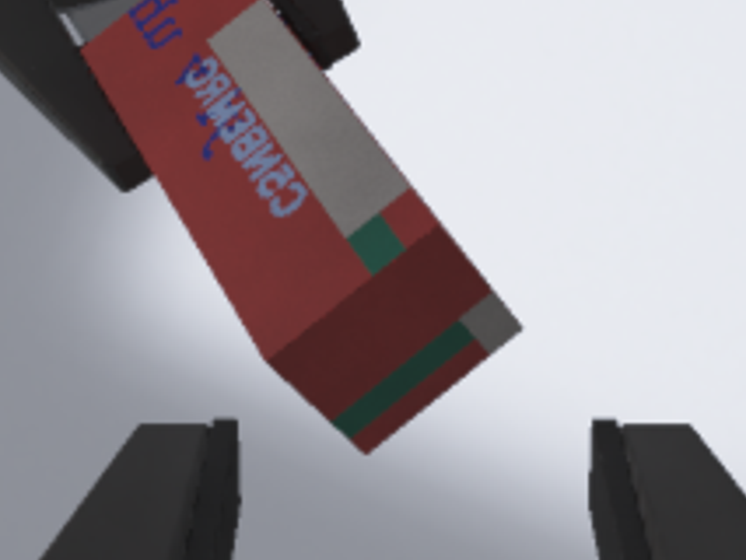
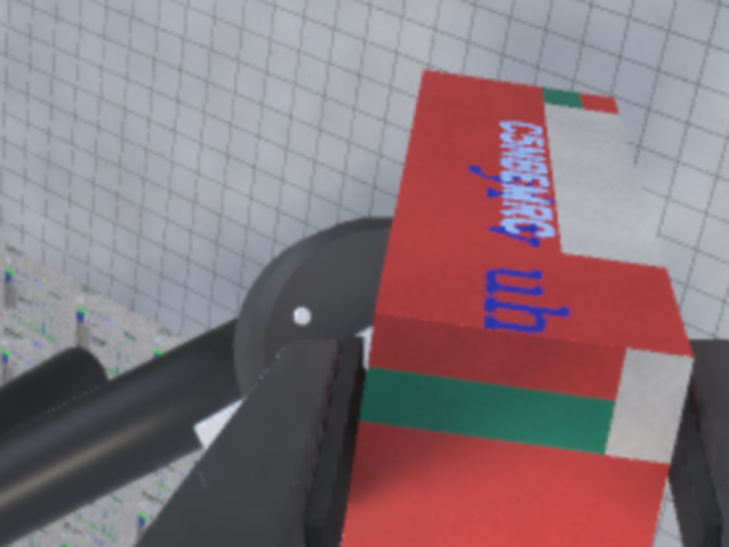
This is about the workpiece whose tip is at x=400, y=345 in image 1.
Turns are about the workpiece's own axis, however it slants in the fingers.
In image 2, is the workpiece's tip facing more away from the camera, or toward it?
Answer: Away
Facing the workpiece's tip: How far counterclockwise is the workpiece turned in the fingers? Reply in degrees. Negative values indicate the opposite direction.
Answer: 9
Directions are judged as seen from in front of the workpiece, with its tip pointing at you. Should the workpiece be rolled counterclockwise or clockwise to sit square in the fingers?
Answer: Clockwise
